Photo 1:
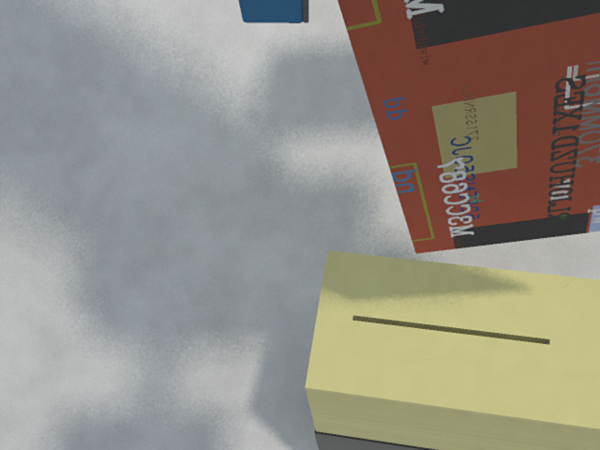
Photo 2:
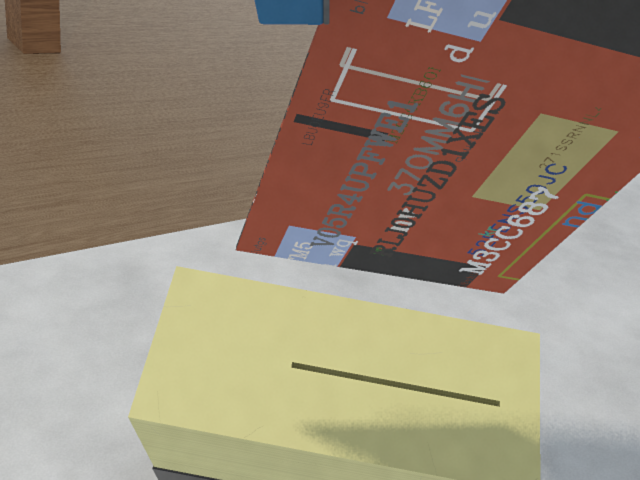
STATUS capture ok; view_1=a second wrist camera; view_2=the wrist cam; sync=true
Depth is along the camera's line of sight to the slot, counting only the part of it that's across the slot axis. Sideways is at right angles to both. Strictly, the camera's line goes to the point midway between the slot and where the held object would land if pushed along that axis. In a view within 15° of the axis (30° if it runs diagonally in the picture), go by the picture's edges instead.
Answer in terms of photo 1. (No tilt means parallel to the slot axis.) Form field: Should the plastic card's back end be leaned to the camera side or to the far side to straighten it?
The back end should be leaned 6° to the far side.
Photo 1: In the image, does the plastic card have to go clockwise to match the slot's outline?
Yes.
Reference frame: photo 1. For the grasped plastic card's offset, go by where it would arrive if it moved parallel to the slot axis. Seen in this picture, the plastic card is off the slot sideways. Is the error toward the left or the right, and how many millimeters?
Toward the right, 12.9 mm
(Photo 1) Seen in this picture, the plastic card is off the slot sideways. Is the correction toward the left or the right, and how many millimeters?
Toward the left, 12.9 mm
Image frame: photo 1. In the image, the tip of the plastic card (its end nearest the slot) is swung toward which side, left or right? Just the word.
right
